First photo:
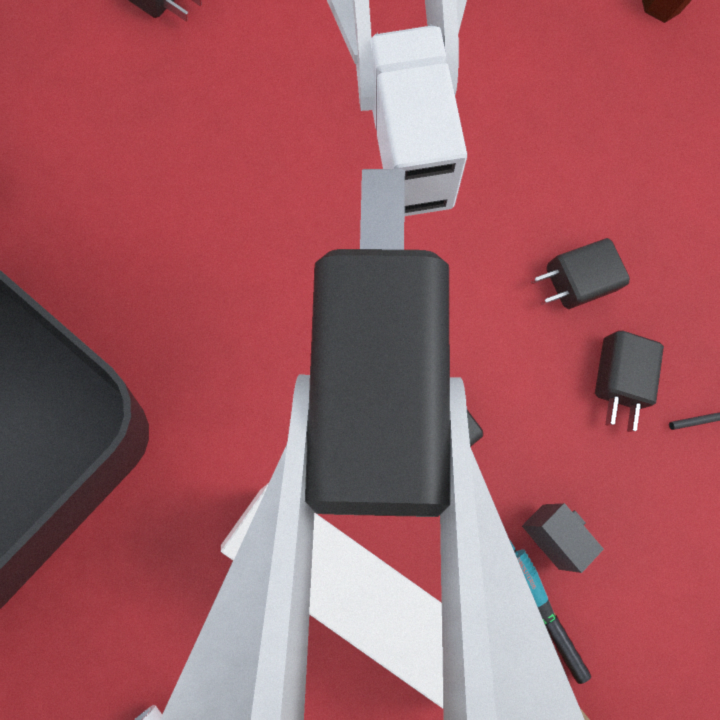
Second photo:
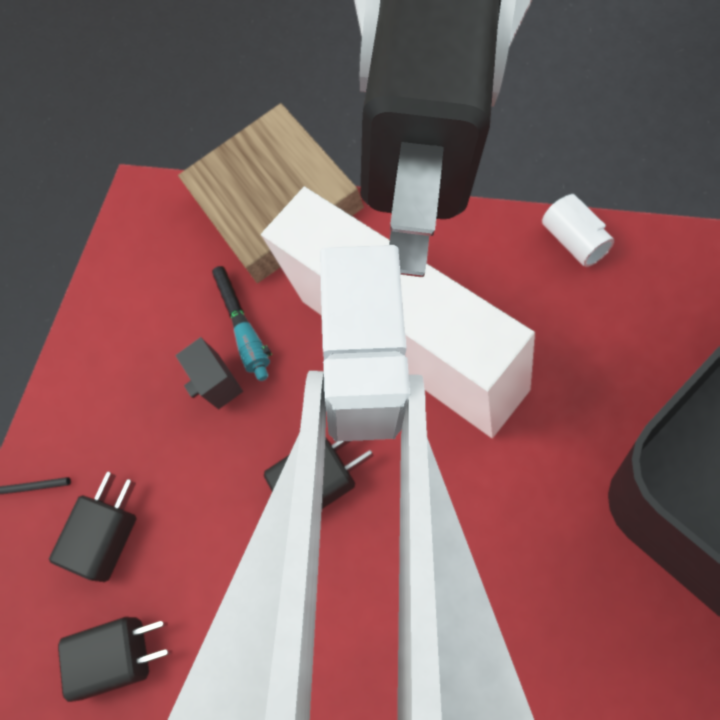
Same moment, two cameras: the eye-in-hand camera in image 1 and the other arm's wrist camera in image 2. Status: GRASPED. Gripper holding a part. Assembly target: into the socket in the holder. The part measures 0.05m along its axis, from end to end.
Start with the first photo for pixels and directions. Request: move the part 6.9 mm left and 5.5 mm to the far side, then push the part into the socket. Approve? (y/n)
No. That move goes the wrong way. Tilt the part's back end 10° right and 2° to the far side, pivoting on its tip. Shift the part 6.9 mm right and 5.5 mm to the far side. Then slide it straight in.
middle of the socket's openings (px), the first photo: (426, 190)
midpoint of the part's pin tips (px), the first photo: (383, 189)
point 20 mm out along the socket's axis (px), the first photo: (449, 305)
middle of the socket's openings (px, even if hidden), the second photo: (358, 276)
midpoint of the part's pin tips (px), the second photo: (408, 254)
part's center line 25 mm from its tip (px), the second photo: (424, 120)
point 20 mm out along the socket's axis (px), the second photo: (352, 170)
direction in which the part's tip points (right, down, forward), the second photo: [-0.13, 0.93, -0.35]
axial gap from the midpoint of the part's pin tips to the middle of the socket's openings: 1.0 mm
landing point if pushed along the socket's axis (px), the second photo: (408, 260)
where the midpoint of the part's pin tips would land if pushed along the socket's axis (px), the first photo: (382, 184)
